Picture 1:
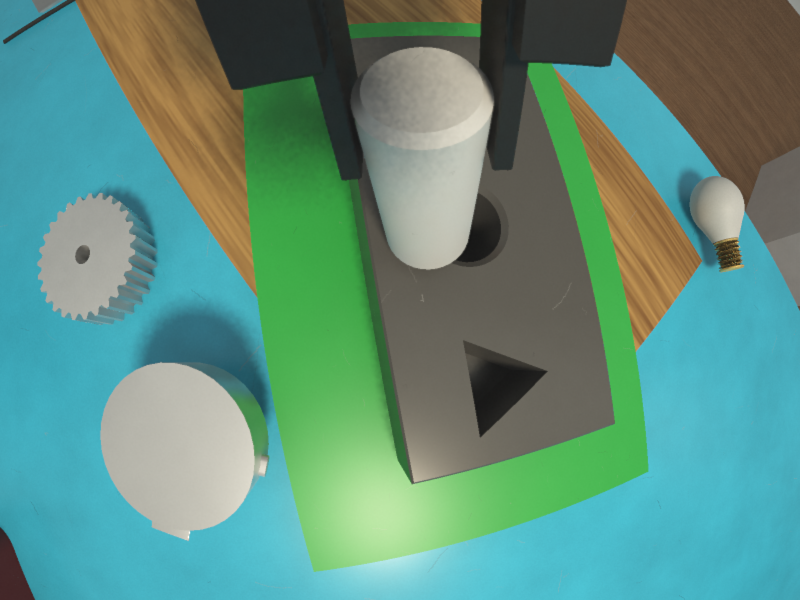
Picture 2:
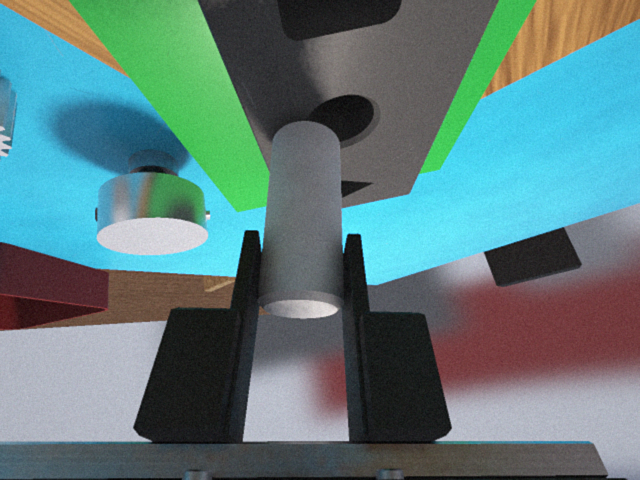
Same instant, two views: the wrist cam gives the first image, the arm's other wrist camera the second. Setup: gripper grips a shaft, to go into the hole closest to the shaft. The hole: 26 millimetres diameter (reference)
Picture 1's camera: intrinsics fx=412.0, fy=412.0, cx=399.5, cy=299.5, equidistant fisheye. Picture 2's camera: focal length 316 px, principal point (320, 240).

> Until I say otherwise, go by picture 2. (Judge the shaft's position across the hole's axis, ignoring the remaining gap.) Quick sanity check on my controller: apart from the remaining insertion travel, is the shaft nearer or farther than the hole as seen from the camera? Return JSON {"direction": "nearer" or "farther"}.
{"direction": "farther"}
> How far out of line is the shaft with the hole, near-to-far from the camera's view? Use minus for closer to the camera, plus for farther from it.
+1.3 mm
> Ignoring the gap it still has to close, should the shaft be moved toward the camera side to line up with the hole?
Yes
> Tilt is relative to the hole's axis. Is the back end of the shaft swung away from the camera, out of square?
No
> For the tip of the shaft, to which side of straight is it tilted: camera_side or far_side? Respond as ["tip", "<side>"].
["tip", "far_side"]
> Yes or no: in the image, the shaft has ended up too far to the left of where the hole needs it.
Yes
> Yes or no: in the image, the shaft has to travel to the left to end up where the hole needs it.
No
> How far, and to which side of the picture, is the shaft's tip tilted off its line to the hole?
10° to the right
